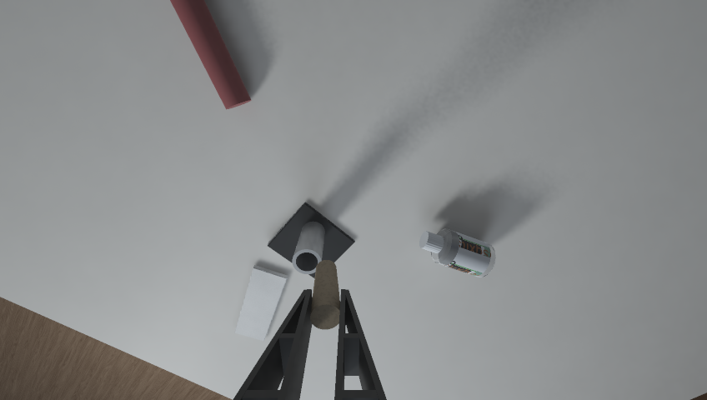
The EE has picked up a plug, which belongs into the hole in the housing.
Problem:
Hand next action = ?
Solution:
Tilt the plug's back end 2° to the left, pivoting on its leading end. Move the plug 11.9 mm to the left and 2.4 mm away from the viewer. Then slide it straight in.
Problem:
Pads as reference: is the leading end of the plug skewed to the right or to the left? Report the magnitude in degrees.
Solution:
Left, 5°
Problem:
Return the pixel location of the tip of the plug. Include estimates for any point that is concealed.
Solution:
[326, 268]
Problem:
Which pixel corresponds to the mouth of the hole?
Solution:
[306, 261]
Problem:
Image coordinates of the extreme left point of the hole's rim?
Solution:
[295, 260]
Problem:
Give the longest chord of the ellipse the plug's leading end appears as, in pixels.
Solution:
20 px
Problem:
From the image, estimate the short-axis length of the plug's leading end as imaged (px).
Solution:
17 px
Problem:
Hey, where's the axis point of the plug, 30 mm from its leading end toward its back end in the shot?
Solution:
[326, 305]
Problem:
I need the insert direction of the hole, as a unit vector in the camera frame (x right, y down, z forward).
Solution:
[-0.04, -0.33, 0.94]
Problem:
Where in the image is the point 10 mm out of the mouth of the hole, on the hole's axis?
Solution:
[304, 271]
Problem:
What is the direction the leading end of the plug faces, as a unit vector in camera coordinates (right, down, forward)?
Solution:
[-0.09, -0.32, 0.94]
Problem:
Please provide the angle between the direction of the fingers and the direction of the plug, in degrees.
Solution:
5°
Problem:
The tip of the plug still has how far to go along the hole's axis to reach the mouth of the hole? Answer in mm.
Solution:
7.9 mm
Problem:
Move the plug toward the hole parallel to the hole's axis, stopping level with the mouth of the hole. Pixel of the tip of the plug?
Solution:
[326, 261]
